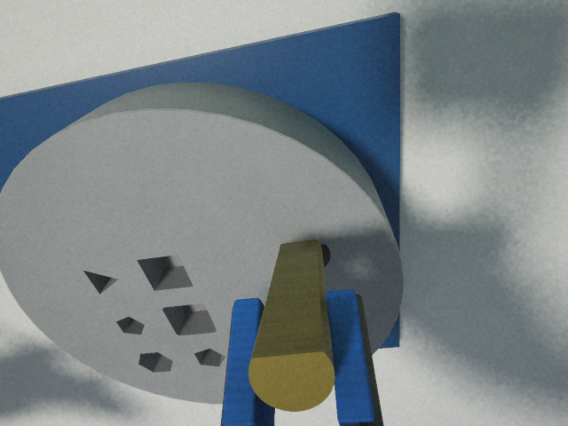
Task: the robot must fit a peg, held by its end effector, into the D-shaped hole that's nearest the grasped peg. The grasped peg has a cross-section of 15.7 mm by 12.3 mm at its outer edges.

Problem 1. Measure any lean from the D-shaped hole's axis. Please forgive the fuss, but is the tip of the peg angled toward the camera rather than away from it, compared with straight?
No
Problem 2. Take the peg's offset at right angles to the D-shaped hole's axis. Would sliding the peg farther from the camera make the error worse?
No
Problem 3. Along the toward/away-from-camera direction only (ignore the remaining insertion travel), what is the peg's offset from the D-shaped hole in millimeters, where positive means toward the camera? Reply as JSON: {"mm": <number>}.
{"mm": 2.9}
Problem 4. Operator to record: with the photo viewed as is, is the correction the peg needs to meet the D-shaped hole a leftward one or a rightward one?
Rightward
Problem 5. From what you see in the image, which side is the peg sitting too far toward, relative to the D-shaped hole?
The left
